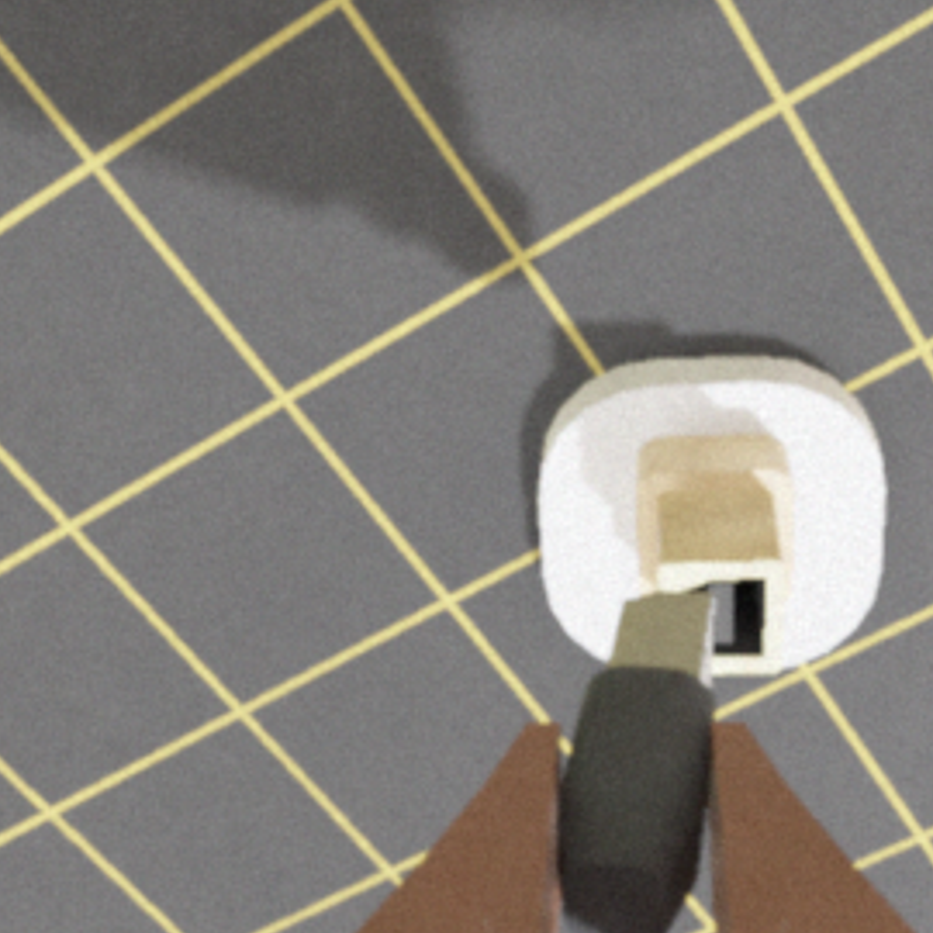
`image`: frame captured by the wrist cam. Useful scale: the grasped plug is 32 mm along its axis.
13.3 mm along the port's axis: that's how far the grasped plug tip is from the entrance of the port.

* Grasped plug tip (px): (667, 630)
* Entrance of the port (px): (721, 619)
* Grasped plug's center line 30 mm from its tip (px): (619, 885)
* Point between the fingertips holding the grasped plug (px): (635, 761)
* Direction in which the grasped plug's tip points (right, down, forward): [0.12, -0.52, 0.84]
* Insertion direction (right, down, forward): [0.00, -0.53, 0.85]
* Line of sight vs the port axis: 34 degrees
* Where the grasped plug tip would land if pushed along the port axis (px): (664, 543)
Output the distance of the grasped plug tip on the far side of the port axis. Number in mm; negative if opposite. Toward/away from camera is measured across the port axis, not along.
-8.3
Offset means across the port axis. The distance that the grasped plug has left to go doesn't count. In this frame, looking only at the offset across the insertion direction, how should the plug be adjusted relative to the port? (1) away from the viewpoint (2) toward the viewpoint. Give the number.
1
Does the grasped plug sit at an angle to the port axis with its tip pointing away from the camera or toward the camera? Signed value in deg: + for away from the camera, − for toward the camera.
+1
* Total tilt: 7 degrees
